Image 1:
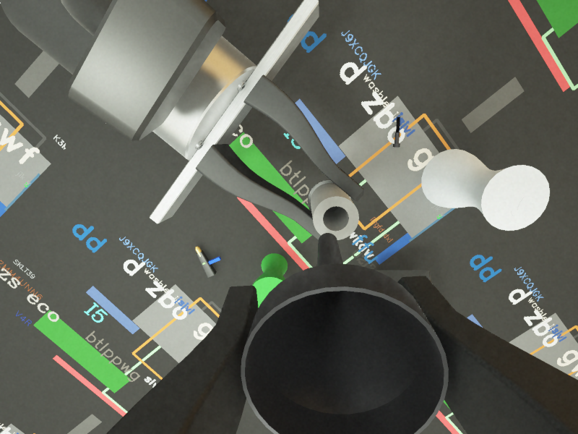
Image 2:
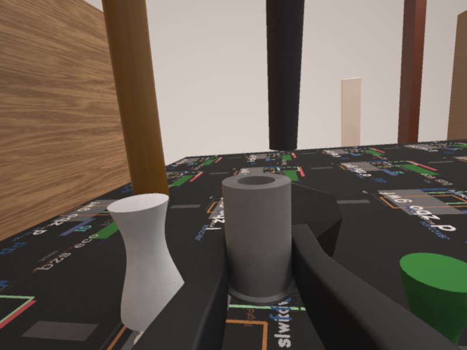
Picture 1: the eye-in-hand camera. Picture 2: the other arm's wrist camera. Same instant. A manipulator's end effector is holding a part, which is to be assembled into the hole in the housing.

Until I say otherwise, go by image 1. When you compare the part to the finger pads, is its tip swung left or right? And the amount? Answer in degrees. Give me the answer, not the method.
4° right

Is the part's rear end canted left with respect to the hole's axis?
yes

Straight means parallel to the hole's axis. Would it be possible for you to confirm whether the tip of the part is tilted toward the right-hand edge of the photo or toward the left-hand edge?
It is tilted toward the right-hand edge.

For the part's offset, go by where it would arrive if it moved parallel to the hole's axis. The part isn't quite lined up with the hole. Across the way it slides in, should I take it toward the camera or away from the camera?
toward

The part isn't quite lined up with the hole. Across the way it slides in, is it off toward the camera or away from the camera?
away

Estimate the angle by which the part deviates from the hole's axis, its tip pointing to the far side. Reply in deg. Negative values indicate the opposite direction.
2
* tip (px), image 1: (327, 241)
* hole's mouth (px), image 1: (335, 218)
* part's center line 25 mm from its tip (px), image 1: (330, 266)
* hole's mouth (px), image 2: (255, 180)
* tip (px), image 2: (282, 148)
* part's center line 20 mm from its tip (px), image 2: (283, 77)
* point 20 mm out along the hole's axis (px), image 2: (253, 111)
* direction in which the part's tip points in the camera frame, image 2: [0.04, 0.97, 0.26]
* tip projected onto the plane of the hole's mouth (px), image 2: (283, 177)
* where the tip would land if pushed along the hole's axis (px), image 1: (326, 234)

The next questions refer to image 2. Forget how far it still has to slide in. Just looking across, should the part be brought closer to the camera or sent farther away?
closer

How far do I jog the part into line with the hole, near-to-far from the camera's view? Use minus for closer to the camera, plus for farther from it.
-2.9 mm
